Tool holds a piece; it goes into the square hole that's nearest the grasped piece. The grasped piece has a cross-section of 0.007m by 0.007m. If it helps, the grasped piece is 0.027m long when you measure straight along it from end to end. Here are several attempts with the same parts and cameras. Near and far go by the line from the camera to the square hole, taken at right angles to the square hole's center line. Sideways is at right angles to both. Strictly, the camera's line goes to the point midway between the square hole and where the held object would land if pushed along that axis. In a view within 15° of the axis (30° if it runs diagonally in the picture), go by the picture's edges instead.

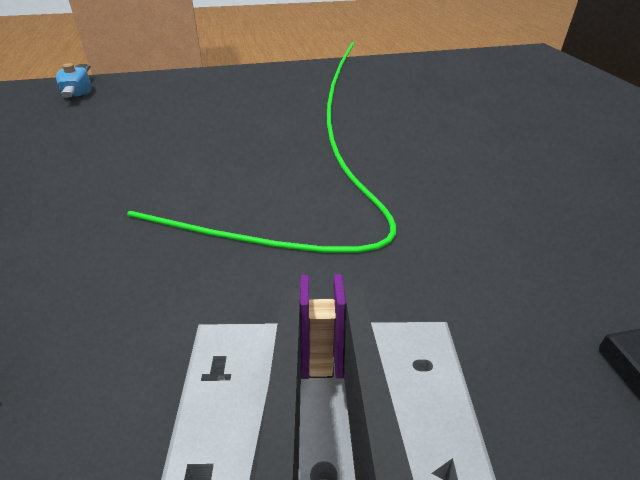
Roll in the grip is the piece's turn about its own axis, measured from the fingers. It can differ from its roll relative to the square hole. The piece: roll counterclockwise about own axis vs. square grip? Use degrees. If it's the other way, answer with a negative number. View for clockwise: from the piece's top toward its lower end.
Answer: 0.0
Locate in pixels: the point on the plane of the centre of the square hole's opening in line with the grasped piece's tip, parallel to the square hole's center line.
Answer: (320, 366)
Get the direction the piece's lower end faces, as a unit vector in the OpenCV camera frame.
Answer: [-0.01, 0.77, 0.64]

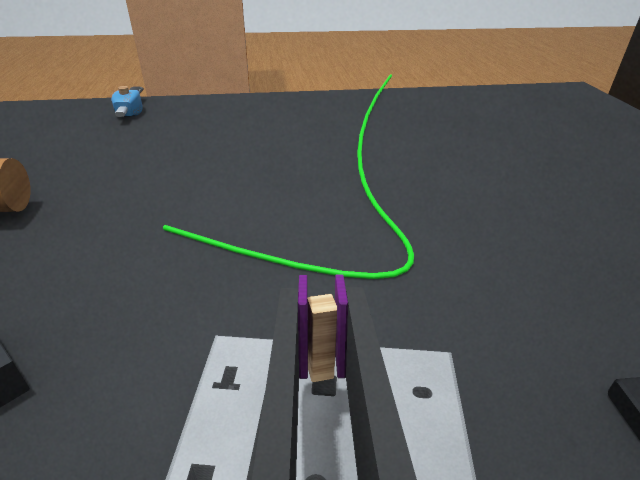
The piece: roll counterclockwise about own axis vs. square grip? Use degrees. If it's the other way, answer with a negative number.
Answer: 12.5
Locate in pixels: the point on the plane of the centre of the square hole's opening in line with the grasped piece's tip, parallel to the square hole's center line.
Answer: (319, 395)
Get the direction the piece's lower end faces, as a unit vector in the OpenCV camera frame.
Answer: [-0.02, 0.85, 0.53]

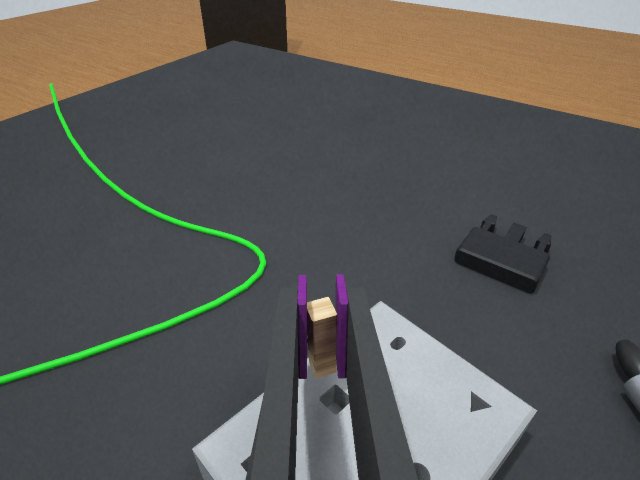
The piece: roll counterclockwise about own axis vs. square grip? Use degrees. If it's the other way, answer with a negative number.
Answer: 17.3
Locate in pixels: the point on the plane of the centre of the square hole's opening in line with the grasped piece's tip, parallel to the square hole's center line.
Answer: (322, 387)
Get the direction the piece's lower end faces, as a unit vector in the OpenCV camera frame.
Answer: [0.02, 0.77, 0.64]

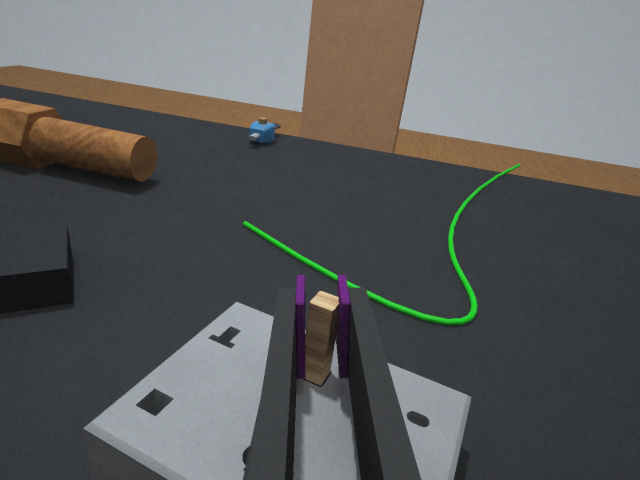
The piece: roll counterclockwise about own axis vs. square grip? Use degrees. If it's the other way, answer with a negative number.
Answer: -26.8
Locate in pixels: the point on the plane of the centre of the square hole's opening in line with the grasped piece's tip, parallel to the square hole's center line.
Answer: (315, 374)
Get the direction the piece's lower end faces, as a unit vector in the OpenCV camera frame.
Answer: [-0.12, 0.89, 0.45]

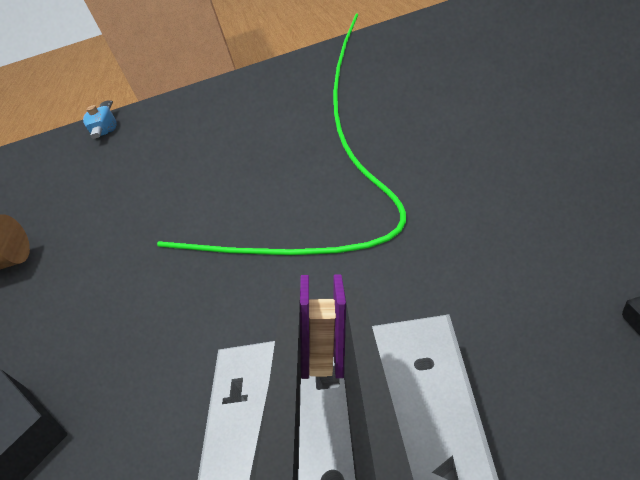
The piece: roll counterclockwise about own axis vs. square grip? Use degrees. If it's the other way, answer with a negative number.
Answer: 0.0
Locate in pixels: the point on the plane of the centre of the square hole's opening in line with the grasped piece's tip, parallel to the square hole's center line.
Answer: (328, 383)
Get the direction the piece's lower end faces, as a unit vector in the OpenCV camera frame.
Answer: [-0.01, 0.77, 0.64]

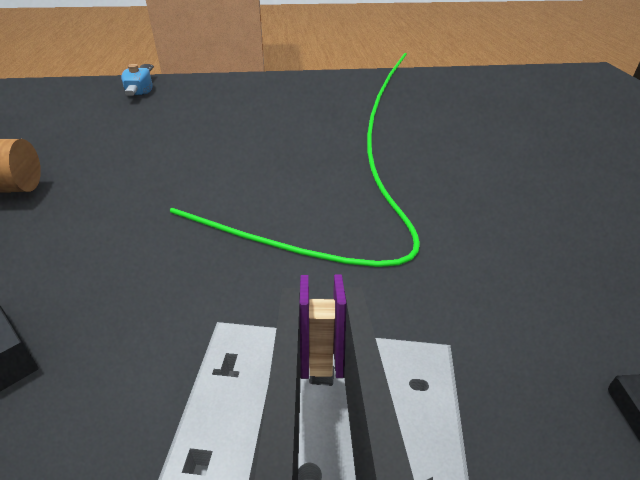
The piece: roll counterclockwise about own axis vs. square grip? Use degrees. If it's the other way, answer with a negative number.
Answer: -1.8
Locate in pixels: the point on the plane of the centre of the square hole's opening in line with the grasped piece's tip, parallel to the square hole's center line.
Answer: (320, 384)
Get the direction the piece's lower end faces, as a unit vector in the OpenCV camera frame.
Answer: [-0.01, 0.77, 0.64]

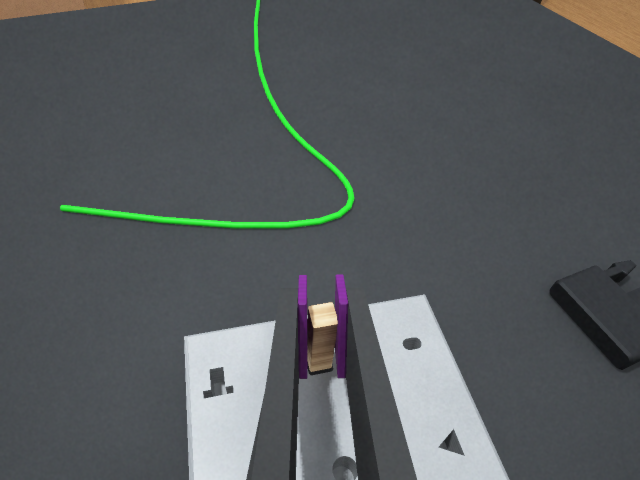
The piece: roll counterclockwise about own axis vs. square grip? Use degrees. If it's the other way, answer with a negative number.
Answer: 11.9
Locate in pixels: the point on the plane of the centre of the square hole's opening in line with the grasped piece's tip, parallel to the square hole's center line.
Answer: (318, 361)
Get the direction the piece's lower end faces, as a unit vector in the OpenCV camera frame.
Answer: [-0.05, 0.66, 0.75]

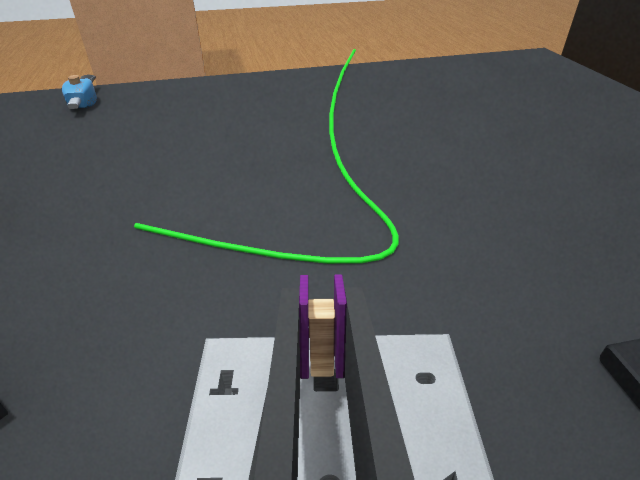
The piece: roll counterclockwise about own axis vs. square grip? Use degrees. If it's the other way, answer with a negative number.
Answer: 0.0
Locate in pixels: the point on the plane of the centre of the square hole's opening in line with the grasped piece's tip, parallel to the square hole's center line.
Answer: (322, 378)
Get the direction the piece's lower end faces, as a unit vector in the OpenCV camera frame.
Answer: [0.01, 0.77, 0.64]
